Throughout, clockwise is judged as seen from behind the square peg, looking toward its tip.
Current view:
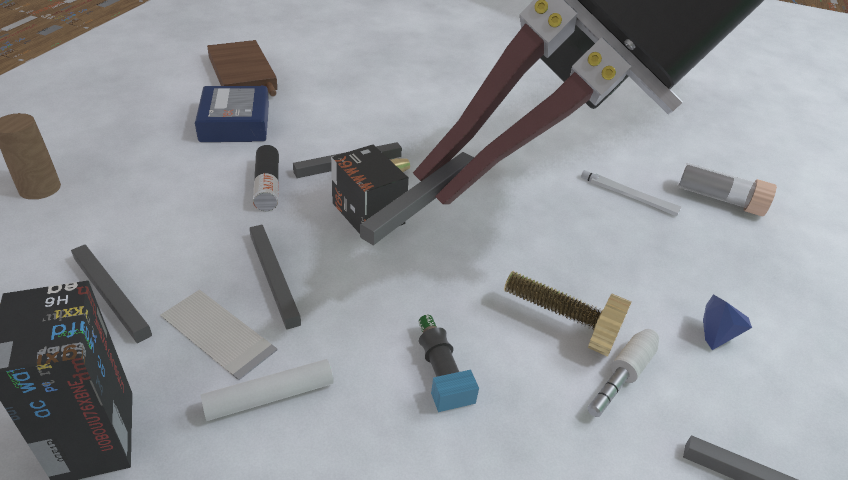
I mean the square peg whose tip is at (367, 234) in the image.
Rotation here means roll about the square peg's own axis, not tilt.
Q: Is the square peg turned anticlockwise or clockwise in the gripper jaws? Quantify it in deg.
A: Clockwise, 26 degrees

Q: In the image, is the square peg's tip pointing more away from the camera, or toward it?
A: Toward

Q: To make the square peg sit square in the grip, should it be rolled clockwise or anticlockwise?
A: Anticlockwise
